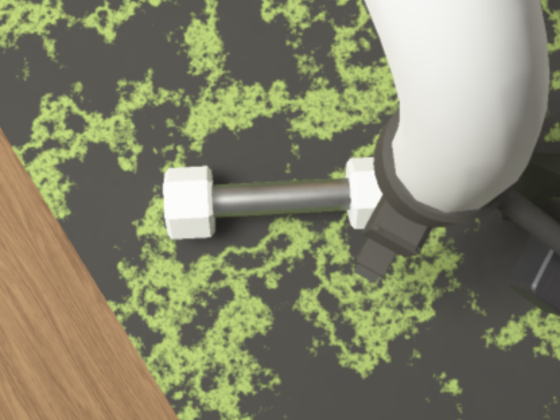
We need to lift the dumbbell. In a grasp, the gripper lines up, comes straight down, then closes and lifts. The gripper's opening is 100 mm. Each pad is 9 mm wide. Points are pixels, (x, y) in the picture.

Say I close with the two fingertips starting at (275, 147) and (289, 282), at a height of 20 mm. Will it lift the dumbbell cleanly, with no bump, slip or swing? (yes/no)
yes
